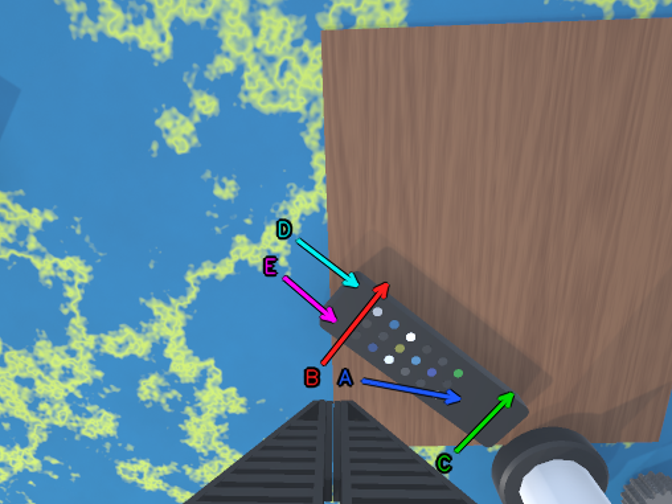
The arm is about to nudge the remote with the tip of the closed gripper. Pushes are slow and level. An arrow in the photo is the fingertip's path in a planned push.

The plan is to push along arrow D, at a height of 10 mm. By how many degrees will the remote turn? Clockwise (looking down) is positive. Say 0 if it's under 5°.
0
